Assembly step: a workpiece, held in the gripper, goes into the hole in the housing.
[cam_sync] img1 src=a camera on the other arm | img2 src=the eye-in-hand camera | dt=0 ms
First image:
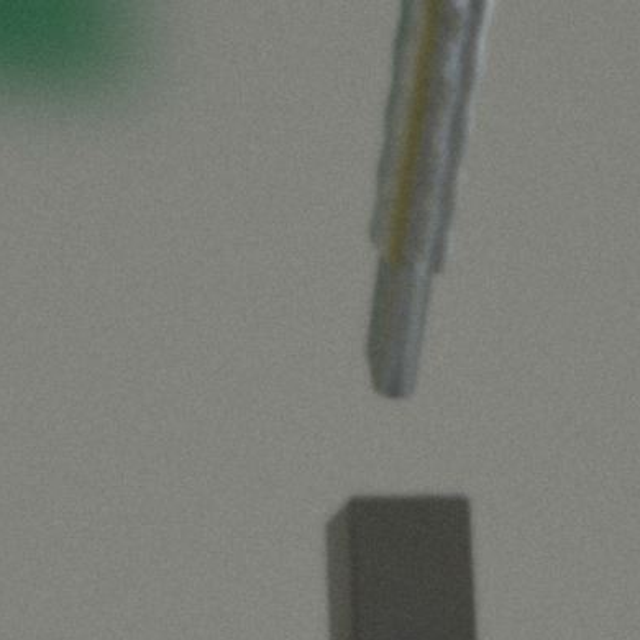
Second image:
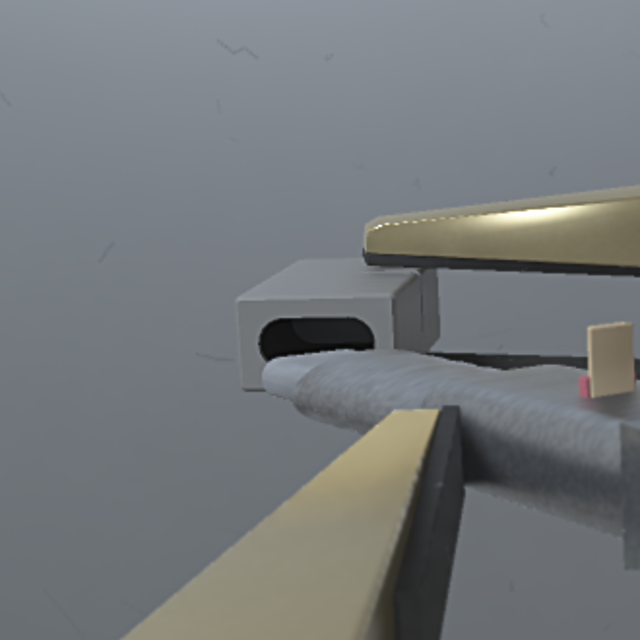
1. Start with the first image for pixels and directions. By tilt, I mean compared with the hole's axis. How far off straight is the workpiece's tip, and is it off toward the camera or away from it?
39.6°, away from the camera

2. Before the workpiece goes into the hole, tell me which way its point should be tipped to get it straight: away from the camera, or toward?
Toward

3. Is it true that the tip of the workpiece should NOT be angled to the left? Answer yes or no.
yes

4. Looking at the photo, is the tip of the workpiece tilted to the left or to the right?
To the left.

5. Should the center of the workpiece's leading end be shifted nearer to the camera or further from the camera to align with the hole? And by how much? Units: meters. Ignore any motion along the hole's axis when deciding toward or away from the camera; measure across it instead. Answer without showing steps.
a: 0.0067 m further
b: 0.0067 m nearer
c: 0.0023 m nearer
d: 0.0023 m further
d
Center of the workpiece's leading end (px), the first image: (389, 372)
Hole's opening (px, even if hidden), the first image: (392, 507)
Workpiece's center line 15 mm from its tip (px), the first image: (415, 197)
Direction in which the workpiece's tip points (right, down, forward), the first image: [-0.10, 0.85, 0.52]
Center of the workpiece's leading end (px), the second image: (310, 371)
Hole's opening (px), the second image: (316, 343)
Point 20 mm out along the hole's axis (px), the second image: (256, 394)
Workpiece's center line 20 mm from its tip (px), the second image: (418, 399)
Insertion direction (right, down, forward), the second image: [0.08, -0.13, 0.99]
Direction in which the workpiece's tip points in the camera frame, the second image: [-0.58, -0.02, 0.81]
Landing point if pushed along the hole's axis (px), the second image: (340, 345)
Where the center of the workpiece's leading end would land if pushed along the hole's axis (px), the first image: (394, 503)
